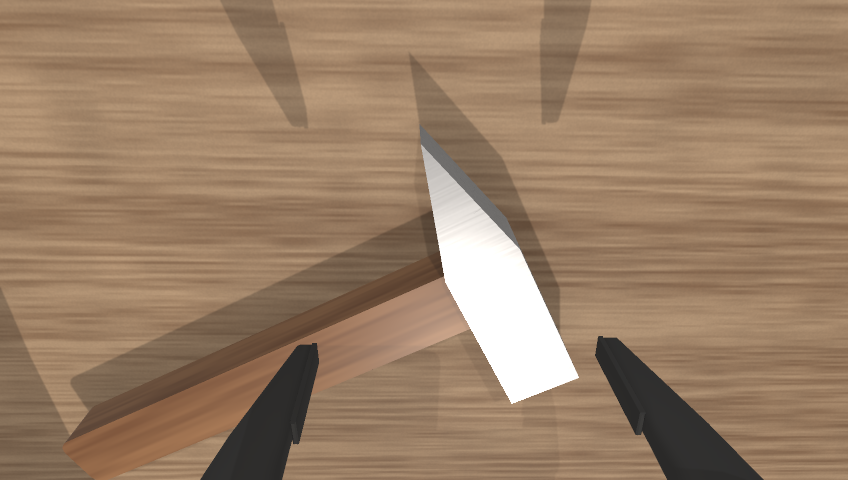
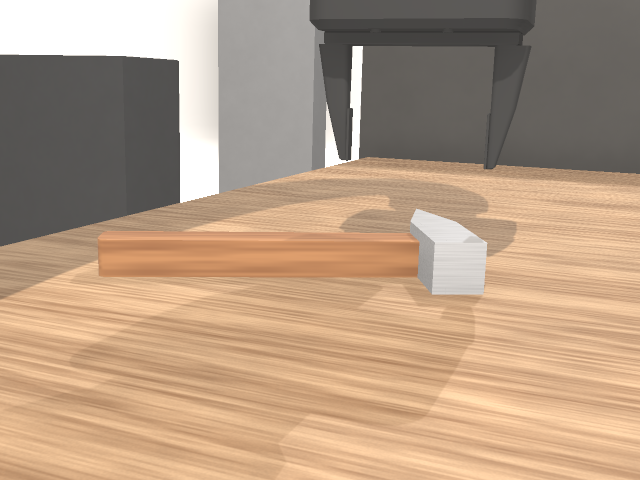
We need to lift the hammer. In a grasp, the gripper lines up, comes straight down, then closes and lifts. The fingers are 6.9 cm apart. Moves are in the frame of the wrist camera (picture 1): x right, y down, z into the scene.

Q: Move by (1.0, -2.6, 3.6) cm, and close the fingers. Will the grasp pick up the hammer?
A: Yes

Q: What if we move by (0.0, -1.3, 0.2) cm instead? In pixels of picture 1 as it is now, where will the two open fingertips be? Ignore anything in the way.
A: (319, 300) and (594, 294)
